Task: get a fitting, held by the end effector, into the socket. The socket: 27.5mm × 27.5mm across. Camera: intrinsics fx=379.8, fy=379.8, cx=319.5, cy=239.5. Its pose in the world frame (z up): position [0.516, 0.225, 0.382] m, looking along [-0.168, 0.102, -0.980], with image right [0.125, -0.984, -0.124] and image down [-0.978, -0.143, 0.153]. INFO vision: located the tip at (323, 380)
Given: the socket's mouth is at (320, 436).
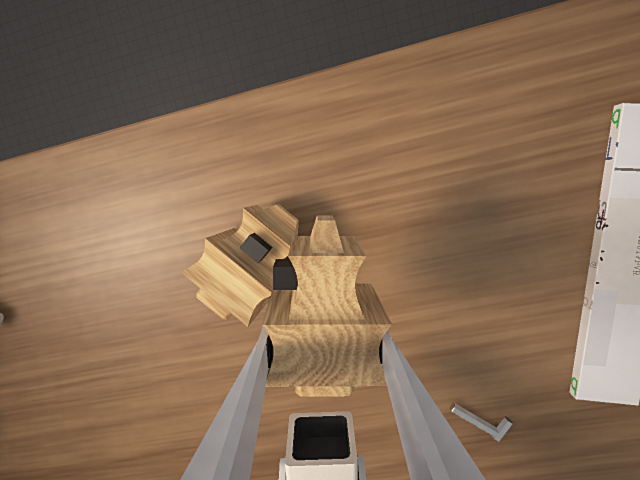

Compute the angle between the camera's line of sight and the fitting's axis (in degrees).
58.6 degrees

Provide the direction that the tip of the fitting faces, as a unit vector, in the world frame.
[-0.99, -0.11, -0.04]

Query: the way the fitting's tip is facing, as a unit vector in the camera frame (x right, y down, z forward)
[-0.01, 0.98, 0.19]

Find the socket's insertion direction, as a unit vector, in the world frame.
[-0.98, -0.14, -0.14]

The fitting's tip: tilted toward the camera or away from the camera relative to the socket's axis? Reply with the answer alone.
toward

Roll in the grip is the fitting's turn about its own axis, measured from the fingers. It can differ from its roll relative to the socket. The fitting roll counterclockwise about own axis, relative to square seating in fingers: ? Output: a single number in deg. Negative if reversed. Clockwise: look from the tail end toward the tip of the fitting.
1.1

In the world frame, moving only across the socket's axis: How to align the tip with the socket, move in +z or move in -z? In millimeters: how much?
+z, 5.6 mm

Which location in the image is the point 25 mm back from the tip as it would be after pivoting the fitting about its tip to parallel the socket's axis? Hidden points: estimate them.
(322, 335)

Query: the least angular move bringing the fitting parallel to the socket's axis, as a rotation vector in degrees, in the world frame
[1, -6, 2]

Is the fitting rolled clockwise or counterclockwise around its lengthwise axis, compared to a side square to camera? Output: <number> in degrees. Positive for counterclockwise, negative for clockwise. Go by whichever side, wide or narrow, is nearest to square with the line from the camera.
2.3

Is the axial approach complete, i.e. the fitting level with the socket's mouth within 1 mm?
no

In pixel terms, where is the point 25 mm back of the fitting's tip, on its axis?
(324, 332)

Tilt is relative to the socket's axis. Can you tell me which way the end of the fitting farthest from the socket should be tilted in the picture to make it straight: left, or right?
Left

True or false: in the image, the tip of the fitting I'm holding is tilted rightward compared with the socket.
False

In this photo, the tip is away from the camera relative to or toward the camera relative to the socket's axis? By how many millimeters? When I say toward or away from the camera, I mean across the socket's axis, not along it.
away, 5.3 mm

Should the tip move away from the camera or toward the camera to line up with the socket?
toward

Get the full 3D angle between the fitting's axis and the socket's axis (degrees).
6.0 degrees
